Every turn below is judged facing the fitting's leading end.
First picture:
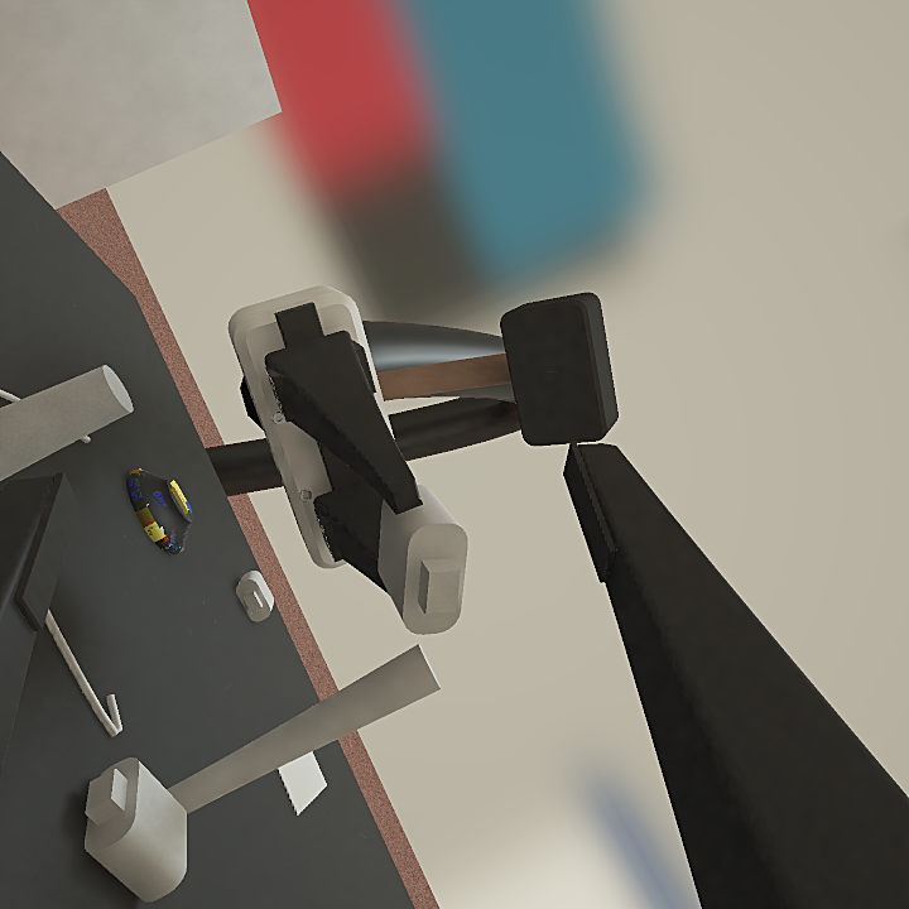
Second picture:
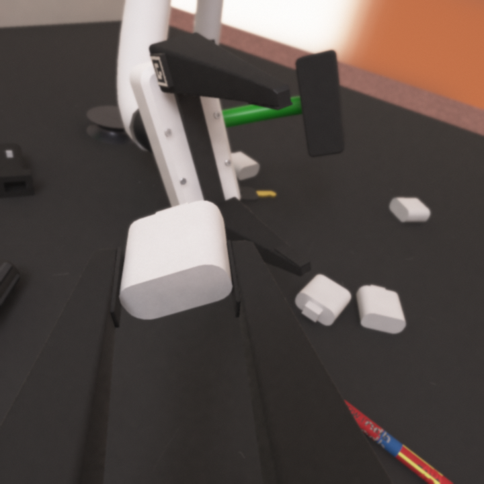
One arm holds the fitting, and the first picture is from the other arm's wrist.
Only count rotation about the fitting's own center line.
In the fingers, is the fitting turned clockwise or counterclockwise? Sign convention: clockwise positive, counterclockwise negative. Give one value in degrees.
19.2
